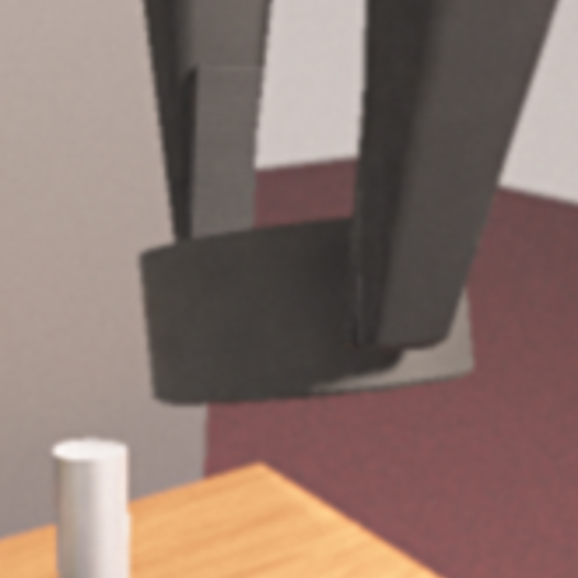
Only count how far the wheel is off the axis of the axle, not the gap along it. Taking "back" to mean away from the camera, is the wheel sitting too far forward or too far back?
too far back
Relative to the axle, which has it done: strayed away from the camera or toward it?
away
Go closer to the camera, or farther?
Closer.
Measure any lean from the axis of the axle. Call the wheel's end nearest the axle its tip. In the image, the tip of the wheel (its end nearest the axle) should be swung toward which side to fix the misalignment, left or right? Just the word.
left
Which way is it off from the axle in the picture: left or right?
Right
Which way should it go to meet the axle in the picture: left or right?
Left
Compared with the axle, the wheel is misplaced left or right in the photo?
Right
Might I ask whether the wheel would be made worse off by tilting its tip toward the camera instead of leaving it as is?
Yes
